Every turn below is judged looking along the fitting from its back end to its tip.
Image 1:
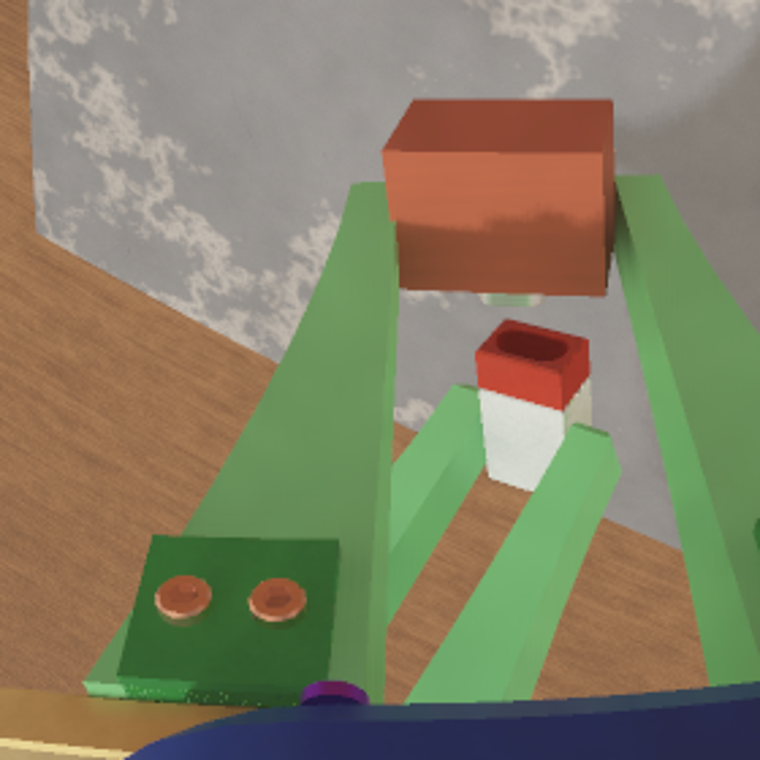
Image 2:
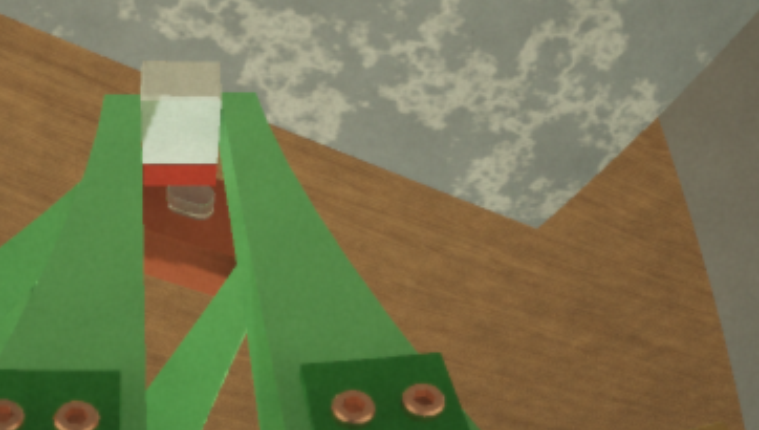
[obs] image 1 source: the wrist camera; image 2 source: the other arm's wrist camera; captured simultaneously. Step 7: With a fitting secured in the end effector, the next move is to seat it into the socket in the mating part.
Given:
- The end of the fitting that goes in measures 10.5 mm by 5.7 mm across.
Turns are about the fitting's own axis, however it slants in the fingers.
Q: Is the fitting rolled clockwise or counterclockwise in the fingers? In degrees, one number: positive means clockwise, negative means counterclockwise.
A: 12.6

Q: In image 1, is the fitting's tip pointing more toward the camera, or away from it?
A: Away
